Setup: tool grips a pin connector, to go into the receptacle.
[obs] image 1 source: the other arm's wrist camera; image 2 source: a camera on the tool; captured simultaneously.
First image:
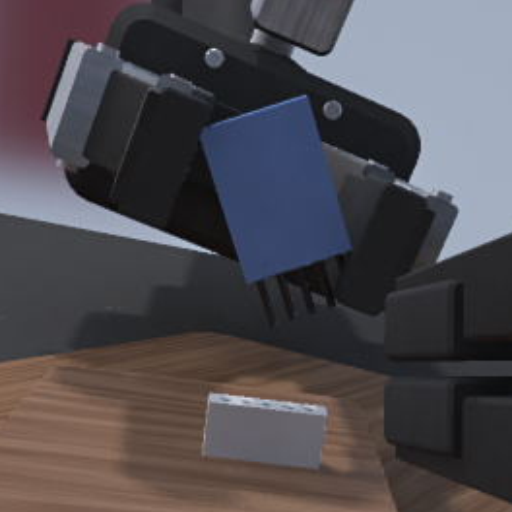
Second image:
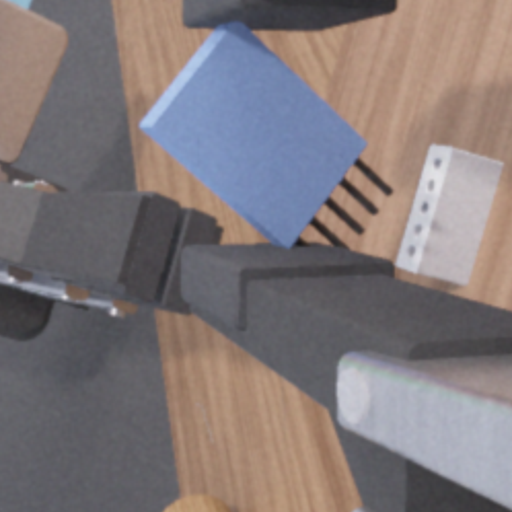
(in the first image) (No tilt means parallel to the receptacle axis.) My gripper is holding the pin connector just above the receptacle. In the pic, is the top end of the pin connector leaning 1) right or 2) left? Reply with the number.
2
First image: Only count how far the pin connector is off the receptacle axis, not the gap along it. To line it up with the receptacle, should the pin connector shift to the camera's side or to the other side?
the camera's side
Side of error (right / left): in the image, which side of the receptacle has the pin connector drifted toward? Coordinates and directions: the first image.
Right
